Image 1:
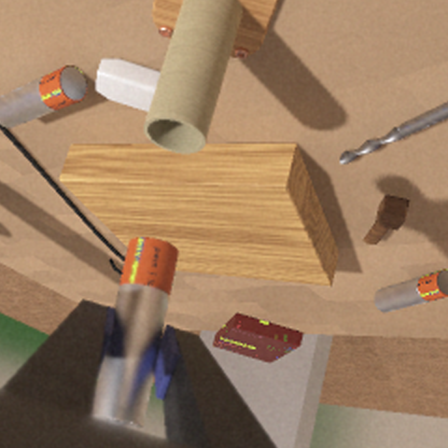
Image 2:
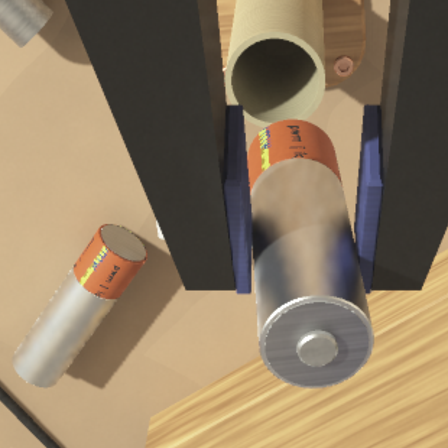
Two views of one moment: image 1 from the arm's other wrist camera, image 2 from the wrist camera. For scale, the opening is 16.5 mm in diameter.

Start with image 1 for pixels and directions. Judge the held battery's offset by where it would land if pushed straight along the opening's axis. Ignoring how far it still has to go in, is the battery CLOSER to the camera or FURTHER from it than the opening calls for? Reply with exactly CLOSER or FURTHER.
CLOSER

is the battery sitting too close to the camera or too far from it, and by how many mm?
too close to the camera, 1.2 mm

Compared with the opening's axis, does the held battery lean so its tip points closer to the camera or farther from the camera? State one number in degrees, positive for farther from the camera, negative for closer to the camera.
-1

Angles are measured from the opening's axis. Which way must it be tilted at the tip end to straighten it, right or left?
right

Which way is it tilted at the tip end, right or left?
left

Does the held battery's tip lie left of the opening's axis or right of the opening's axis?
right

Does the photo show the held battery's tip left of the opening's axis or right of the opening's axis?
right
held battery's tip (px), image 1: (154,246)
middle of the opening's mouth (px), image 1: (174,136)
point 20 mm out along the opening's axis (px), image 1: (156,195)
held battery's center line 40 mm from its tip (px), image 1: (124,385)
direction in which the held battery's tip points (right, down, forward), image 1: [0.20, -0.95, 0.24]
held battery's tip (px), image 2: (291,160)
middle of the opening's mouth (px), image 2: (275,81)
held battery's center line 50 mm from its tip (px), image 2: (317,345)
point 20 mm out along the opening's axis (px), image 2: (272,127)
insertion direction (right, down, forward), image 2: [0.00, -0.62, 0.78]
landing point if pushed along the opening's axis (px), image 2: (293,74)
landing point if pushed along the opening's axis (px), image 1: (186,137)
